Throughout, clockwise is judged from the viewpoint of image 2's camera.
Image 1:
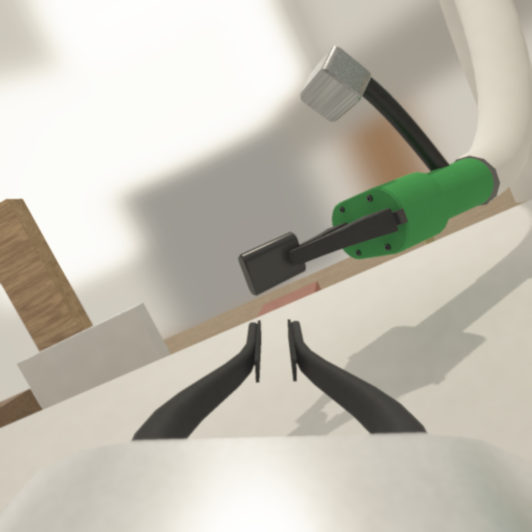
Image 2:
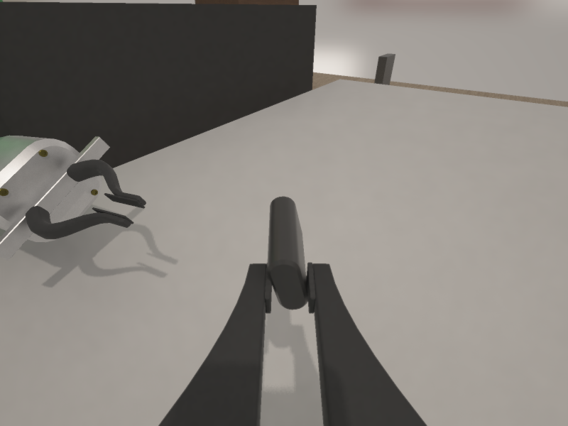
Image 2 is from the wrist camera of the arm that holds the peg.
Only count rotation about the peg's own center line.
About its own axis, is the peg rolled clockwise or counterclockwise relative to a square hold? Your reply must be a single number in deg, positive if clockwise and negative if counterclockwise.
-12
